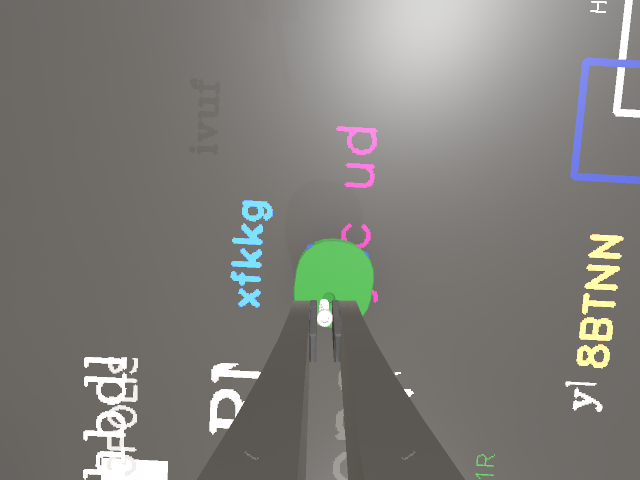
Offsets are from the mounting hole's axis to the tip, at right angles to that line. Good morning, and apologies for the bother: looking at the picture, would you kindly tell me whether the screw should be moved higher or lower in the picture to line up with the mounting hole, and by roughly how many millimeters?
Lower, by 5.1 mm
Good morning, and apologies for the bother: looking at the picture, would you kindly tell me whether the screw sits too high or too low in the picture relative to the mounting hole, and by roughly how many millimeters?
Too high, by 5.1 mm
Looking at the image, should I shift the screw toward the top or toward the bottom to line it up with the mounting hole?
Shift it toward the bottom of the image.
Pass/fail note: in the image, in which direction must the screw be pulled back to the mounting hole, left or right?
Right
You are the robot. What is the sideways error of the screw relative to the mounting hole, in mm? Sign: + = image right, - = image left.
-2.3 mm
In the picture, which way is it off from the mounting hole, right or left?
left
